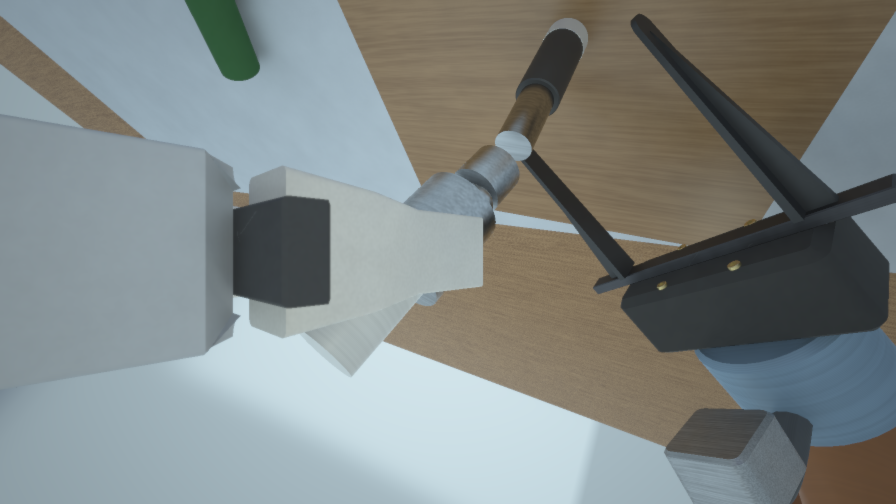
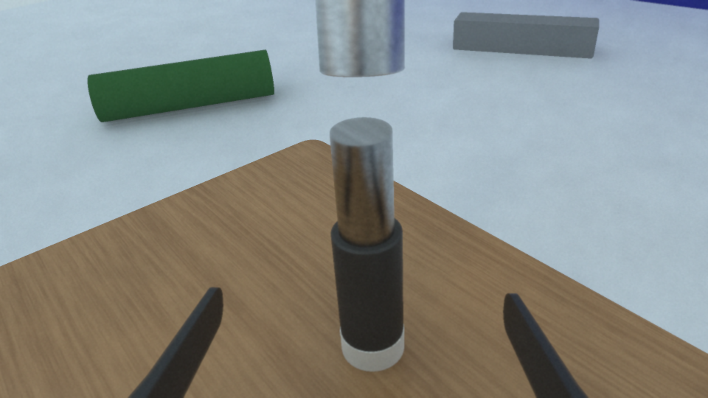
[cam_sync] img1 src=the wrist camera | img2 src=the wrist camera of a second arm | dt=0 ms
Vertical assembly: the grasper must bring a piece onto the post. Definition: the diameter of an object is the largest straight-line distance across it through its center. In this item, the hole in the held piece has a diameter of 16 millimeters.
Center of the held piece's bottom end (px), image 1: [497, 167]
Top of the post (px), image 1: [513, 146]
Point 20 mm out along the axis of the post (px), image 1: [495, 181]
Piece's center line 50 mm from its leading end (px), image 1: [417, 252]
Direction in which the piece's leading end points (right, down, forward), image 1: [0.58, -0.66, 0.47]
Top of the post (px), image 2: [360, 131]
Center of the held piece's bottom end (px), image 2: [362, 70]
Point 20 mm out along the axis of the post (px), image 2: [356, 51]
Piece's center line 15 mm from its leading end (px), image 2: [360, 2]
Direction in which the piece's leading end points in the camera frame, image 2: [0.04, 0.93, 0.37]
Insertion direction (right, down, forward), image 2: [0.05, 0.83, 0.56]
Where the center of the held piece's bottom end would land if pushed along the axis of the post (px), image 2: [365, 127]
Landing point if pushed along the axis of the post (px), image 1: [510, 142]

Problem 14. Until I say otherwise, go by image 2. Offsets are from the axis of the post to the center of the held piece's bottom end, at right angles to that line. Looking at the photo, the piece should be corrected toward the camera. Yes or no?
Yes

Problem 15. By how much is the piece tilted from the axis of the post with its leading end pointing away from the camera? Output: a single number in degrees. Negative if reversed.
-12

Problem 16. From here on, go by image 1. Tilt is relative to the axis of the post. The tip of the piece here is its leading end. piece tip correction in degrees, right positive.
-12

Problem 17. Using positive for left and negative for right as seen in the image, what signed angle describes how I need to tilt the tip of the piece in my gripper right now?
12°
